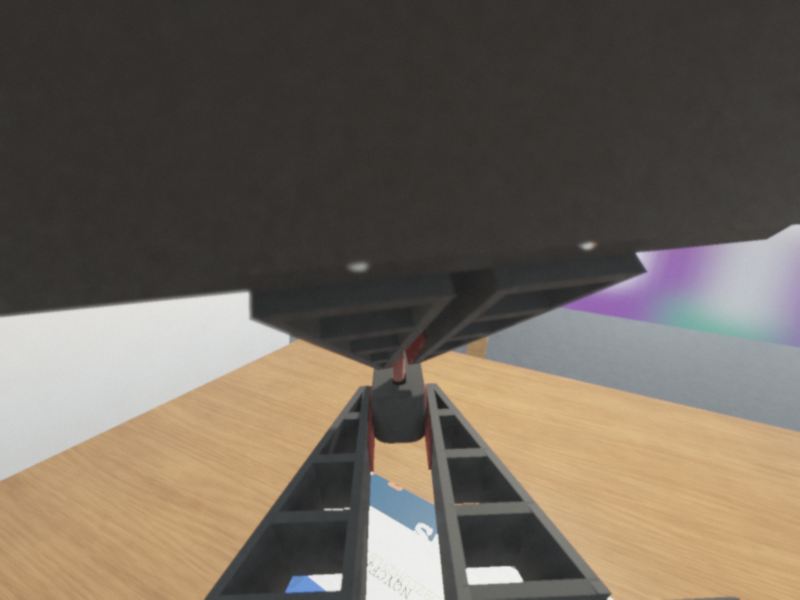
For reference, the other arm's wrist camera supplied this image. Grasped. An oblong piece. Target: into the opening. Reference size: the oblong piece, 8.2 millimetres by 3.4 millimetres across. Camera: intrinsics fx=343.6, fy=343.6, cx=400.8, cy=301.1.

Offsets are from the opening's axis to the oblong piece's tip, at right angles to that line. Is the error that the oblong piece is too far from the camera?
No
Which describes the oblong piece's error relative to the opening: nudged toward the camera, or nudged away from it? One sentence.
It's nudged toward the camera.
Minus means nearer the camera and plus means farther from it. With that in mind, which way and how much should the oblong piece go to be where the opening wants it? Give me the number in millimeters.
+1 mm
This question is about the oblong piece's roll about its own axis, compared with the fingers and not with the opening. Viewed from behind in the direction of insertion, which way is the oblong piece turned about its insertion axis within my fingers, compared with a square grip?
Clockwise
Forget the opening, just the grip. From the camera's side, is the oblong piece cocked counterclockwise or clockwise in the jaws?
clockwise
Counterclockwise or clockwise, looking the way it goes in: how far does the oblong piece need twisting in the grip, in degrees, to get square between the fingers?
counterclockwise, 20 degrees
